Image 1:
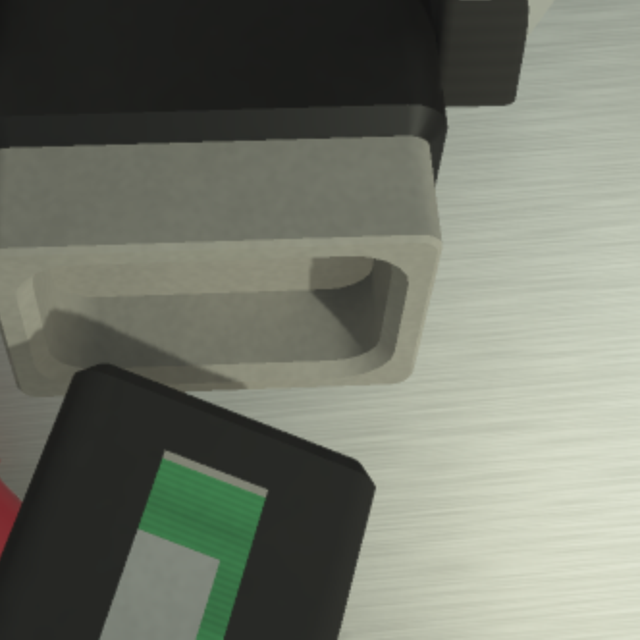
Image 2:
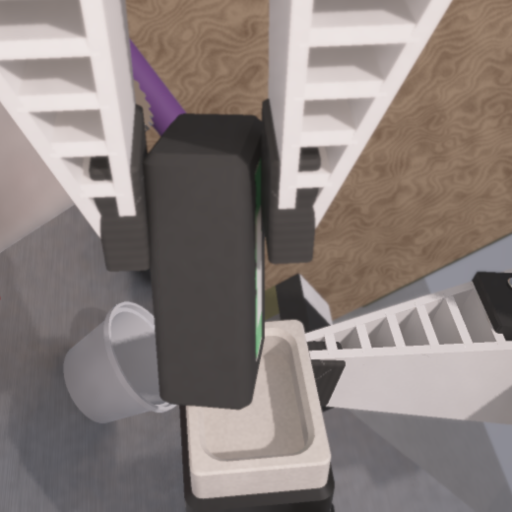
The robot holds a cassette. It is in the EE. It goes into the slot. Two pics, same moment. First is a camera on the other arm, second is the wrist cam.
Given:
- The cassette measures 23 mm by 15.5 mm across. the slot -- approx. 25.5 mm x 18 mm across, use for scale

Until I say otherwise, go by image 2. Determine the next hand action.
Swing the cassette's back end 19° to the near side, pivoting on its tip. Roll it 14° counterclockwise, as seen from its back end. Shift the cassette 6.3 mm right. Then guide it straight in.
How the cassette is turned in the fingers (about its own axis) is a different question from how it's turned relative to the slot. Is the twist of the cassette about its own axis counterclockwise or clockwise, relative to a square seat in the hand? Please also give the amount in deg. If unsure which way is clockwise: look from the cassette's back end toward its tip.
11° clockwise
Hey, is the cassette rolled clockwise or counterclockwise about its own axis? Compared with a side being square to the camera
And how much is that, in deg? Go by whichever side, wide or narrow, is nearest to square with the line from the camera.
11° clockwise
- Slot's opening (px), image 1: [214, 326]
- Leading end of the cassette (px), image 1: [213, 440]
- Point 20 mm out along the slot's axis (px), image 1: [222, 604]
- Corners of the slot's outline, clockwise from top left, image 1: [25, 274], [398, 261], [377, 371], [53, 383]
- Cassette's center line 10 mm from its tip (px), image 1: [171, 569]
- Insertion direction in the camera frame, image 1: [-0.05, -0.81, 0.58]
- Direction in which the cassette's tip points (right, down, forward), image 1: [0.28, -0.77, 0.58]
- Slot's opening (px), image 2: [251, 389]
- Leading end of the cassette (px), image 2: [215, 370]
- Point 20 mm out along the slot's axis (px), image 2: [251, 319]
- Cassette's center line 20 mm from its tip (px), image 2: [211, 270]
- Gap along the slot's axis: 6.2 mm
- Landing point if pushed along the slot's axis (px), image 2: [216, 391]
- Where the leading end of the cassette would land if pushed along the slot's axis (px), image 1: [211, 363]
